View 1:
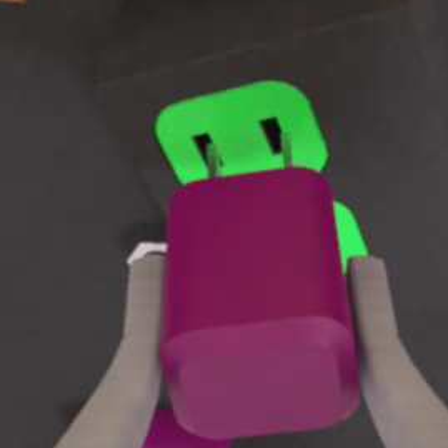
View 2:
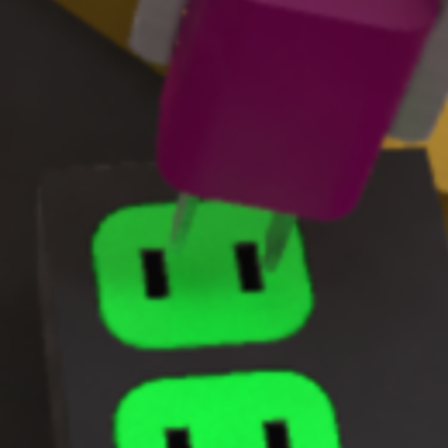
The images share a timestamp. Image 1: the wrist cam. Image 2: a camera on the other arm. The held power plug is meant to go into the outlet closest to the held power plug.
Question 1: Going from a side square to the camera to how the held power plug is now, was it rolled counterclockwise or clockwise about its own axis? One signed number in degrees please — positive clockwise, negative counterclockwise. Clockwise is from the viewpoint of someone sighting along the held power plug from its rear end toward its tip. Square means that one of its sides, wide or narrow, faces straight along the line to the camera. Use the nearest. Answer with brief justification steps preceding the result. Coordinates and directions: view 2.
Across its tip, its midline runs from (170, 237) to (274, 256)
Square to the camera, that would run from (172, 228) to (273, 265)
So it's rolled about 13° counterclockwise
=> -13
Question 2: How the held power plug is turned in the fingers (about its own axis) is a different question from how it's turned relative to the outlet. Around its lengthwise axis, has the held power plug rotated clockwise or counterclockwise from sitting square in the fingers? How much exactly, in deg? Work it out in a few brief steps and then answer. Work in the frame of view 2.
Across its tip, its midline runs from (170, 237) to (274, 256)
Square in the fingers, that would run from (171, 230) to (273, 263)
So it's rolled about 10° counterclockwise
=> counterclockwise, 10°
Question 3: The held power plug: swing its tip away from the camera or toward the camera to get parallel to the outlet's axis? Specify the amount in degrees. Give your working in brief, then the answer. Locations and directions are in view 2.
If it were straight, the held power plug would be seen about 34° from end-on
It's seen about 40° from end-on
Its rear end leans 40 - 34 = 6° away from the camera, so its tip points toward the camera
=> away, 6°
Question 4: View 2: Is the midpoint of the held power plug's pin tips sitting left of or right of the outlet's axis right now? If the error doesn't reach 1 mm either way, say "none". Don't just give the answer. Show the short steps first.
Tip at (222, 246), outlet at (202, 270)
Gap along the axis ≈ 4.0 mm
Pushed straight in, it lands at (220, 263)
Its miss has a component of 17.3 px right
Scale that way ≈ 7.45 px/mm
Offset = 17.3 / 7.45 = 2.3 mm
=> right
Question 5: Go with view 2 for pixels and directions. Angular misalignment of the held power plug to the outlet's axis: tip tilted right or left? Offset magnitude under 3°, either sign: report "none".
left
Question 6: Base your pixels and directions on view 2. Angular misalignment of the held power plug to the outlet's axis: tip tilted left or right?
left
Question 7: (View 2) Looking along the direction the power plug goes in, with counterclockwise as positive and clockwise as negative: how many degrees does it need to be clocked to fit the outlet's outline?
11°
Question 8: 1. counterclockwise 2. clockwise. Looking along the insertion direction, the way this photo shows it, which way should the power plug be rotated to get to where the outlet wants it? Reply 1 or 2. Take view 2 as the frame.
1
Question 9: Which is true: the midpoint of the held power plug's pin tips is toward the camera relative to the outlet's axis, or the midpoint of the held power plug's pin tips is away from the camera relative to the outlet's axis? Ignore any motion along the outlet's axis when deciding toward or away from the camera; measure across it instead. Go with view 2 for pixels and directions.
away
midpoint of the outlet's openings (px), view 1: (240, 144)
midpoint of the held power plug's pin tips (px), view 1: (250, 152)
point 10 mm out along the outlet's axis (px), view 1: (234, 181)
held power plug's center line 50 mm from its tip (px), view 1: (260, 355)
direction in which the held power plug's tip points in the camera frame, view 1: [0.00, -0.66, 0.75]
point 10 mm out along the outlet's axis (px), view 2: (207, 228)
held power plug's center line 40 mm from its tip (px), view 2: (296, 40)
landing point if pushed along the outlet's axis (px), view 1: (253, 137)
